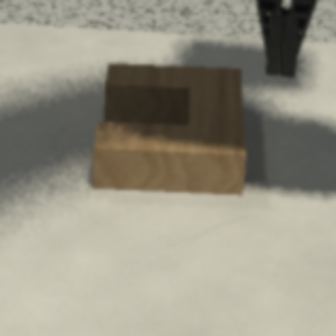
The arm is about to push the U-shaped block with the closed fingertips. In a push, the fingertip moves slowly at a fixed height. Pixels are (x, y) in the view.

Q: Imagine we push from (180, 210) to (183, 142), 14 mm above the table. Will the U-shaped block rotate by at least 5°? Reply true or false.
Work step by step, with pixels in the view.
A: In the view, it goes mostly up.
The center of mass is at (181, 125). Projected to the push's height, it's at (181, 117).
The push's line passes through the center of mass.
Pushing up, through the center of mass, slides it with almost no turn.
Answer: false
